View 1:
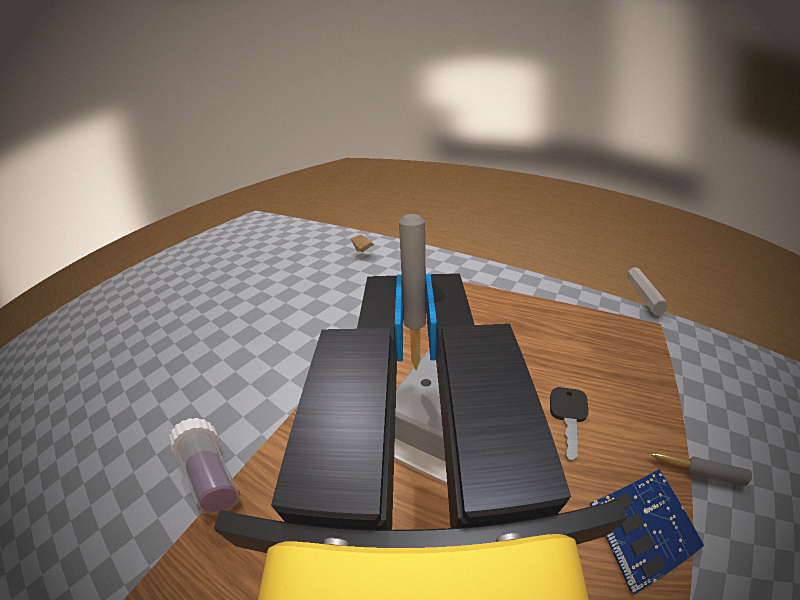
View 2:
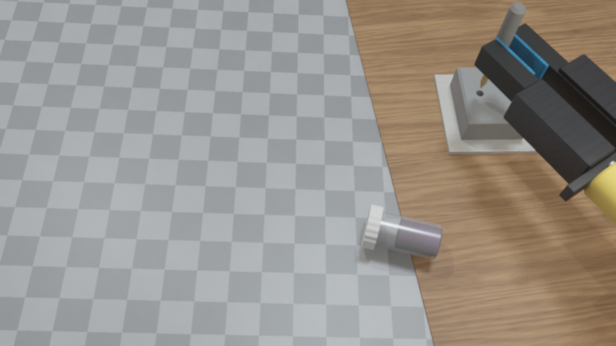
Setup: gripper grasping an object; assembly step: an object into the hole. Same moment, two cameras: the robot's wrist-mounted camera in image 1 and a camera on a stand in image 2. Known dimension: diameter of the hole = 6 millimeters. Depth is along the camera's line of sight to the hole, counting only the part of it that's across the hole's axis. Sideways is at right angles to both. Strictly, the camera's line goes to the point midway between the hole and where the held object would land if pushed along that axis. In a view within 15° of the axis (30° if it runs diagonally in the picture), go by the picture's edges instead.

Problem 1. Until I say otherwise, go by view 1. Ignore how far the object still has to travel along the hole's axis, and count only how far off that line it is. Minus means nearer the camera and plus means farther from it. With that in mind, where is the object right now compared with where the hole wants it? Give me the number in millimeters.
-1.5 mm
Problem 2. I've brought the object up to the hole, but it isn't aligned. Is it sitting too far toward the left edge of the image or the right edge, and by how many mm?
The left edge, 5.3 mm
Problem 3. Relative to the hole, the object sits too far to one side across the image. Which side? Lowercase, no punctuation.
left
